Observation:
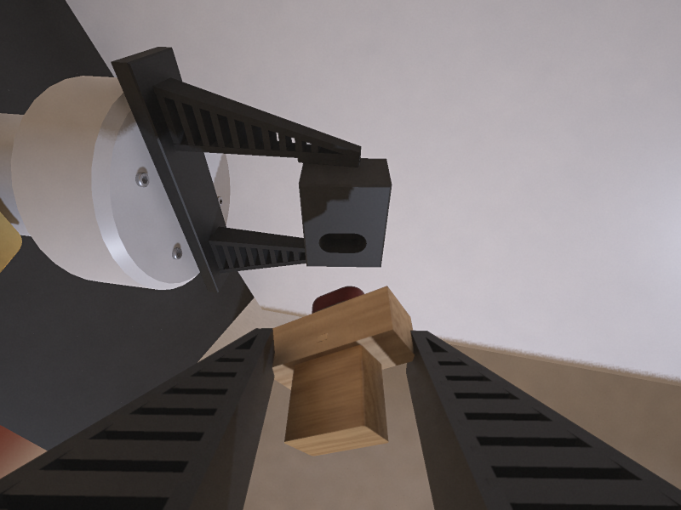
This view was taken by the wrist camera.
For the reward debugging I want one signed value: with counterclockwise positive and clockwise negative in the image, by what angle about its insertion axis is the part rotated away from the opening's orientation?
31°
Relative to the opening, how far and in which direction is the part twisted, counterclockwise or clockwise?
It's twisted 31° counterclockwise.
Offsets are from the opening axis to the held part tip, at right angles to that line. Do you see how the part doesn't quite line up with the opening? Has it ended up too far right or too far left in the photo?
It's ended up too far left.
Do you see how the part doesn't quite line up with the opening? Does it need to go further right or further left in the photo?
It needs to go further right.
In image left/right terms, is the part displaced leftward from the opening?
Yes
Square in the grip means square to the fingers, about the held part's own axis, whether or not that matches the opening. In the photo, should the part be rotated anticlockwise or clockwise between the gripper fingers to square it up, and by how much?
It should be rotated 31° clockwise between the fingers.
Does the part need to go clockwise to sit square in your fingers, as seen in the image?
Yes
